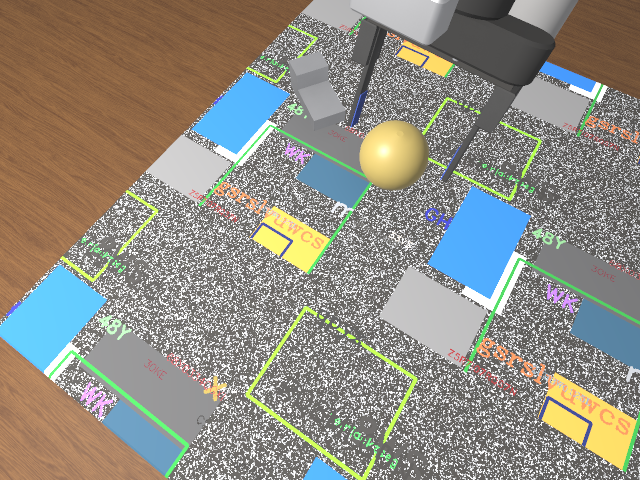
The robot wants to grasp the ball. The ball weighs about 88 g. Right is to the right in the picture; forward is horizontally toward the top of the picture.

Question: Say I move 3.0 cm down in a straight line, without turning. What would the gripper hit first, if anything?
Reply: The table
